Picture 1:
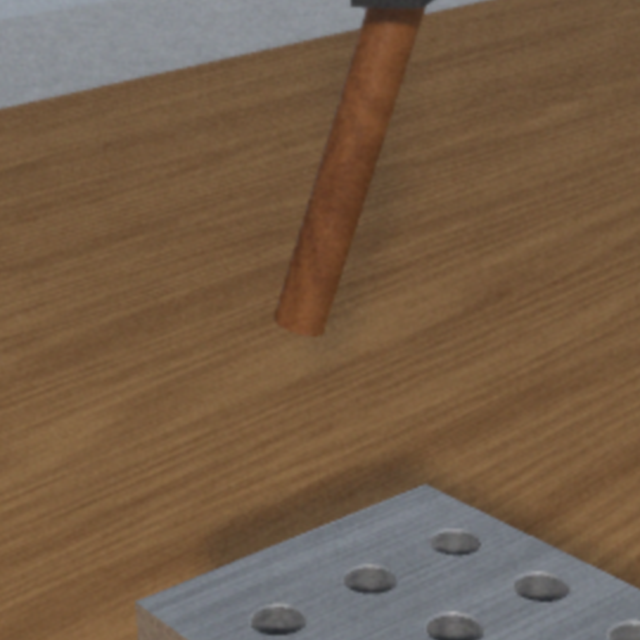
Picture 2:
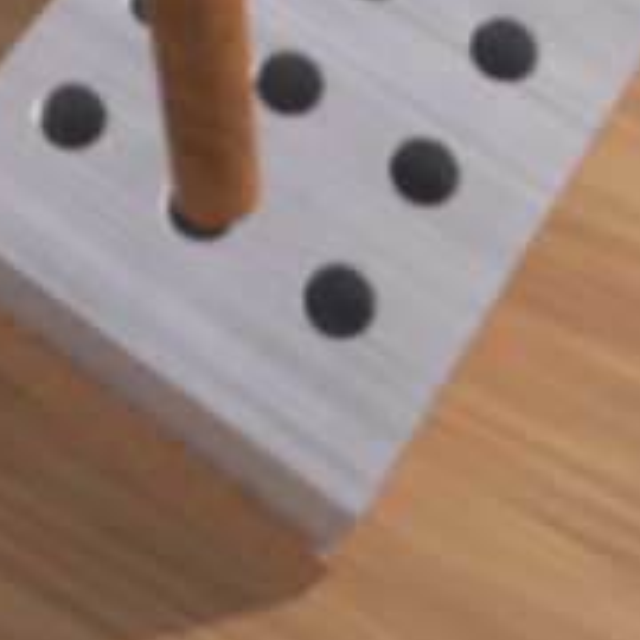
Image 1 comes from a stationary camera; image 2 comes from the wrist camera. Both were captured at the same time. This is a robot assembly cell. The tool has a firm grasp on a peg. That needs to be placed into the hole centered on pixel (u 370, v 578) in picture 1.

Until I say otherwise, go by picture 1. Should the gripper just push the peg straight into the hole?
Not yet. Swing the peg's back end 17 degrees left, pivoting on its tip. Move the peg 11 mm right and 3 mm towards the camera. Then guide it straight in.
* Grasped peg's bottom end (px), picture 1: (298, 324)
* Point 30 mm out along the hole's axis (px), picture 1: (368, 406)
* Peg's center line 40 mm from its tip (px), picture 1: (374, 77)
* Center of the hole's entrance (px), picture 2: (201, 205)
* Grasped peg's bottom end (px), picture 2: (217, 189)
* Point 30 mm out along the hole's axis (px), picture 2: (213, 119)
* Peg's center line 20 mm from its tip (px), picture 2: (201, 53)
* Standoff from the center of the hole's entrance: 42 mm
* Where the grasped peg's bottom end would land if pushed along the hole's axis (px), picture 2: (199, 300)
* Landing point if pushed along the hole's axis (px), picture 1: (304, 568)
